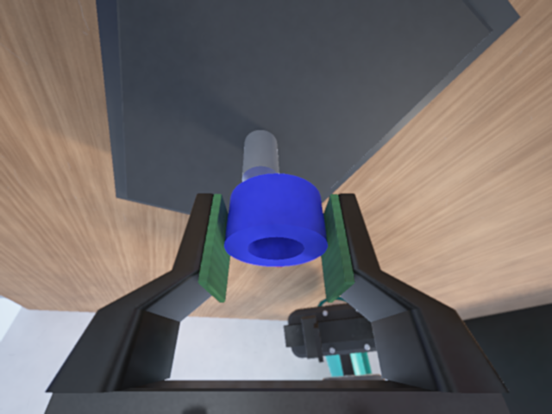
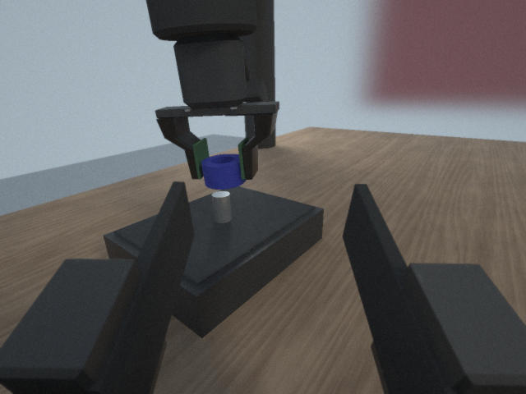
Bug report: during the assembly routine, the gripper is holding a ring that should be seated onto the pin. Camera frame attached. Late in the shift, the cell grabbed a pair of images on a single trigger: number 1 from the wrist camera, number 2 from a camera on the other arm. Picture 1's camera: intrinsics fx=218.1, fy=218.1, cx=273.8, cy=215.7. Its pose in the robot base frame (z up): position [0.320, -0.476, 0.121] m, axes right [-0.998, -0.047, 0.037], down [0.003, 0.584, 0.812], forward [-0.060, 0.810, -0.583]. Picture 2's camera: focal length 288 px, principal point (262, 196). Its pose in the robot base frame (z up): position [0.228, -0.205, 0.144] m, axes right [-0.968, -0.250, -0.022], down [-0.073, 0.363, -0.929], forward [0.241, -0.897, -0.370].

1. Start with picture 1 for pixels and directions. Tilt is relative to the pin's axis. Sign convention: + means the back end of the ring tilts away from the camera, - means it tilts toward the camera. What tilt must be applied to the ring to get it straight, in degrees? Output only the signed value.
-4

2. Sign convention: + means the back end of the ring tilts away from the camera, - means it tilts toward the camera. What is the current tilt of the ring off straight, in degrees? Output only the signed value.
+4

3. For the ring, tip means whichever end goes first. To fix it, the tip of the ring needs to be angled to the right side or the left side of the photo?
It needs to be angled to the left side.

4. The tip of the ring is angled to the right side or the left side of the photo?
It is angled to the right side.

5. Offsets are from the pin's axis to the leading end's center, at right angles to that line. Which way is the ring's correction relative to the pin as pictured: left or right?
Left

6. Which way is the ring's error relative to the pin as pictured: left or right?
Right

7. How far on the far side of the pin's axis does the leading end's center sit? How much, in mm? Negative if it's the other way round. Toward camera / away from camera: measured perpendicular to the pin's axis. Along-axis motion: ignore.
1
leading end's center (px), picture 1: (275, 204)
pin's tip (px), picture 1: (261, 180)
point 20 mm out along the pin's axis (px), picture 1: (261, 221)
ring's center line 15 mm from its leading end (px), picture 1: (275, 240)
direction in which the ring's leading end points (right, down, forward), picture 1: [0.00, -0.85, 0.53]
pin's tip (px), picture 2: (220, 194)
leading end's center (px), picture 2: (225, 181)
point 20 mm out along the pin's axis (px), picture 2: (218, 171)
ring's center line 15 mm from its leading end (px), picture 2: (223, 164)
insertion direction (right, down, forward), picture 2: [0.02, 0.93, 0.37]
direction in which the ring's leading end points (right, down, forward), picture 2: [0.07, 0.91, 0.42]
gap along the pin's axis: 12 mm
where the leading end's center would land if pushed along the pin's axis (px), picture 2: (226, 194)
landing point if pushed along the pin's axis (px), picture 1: (274, 181)
